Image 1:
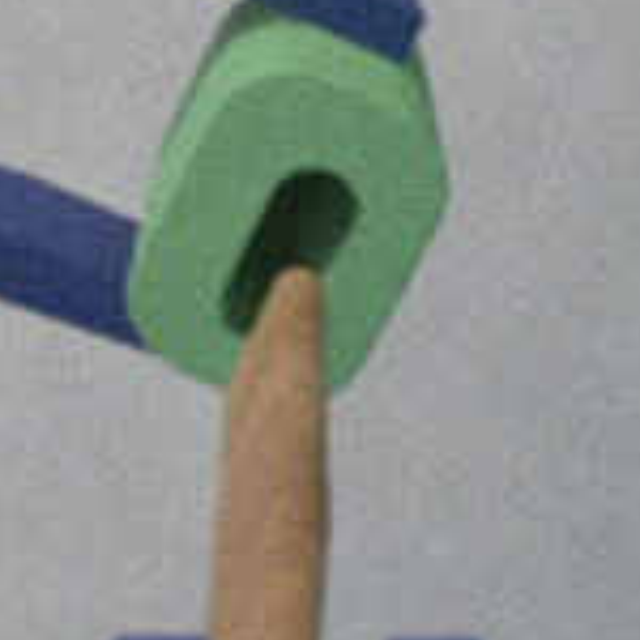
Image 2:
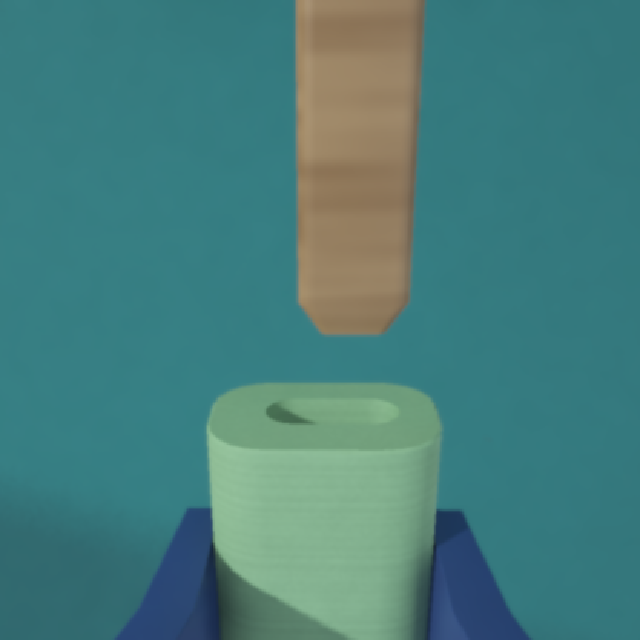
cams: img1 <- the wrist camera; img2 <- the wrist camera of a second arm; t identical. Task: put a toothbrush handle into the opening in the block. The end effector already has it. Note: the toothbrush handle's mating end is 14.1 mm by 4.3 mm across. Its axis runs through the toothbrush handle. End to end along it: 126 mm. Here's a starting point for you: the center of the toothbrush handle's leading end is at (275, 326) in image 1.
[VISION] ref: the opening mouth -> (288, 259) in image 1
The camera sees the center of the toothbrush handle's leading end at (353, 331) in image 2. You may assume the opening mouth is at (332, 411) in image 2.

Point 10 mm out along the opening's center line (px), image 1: (288, 296)
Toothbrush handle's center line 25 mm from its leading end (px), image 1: (271, 438)
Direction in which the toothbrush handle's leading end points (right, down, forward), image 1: [0.07, -0.39, 0.92]
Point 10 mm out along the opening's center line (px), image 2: (332, 340)
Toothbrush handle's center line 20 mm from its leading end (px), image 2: (356, 169)
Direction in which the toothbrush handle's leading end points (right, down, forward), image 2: [0.02, 0.89, 0.45]
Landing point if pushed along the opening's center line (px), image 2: (351, 410)
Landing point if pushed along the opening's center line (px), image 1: (276, 285)

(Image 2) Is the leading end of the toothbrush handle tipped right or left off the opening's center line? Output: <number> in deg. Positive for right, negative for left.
0

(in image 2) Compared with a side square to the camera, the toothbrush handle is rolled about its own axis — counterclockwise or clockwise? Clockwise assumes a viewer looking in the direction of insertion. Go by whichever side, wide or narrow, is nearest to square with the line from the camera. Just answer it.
Counterclockwise

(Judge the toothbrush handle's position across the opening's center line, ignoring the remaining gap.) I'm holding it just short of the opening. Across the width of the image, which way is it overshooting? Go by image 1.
To the left.

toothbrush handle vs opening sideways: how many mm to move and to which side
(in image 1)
1.0 mm, right
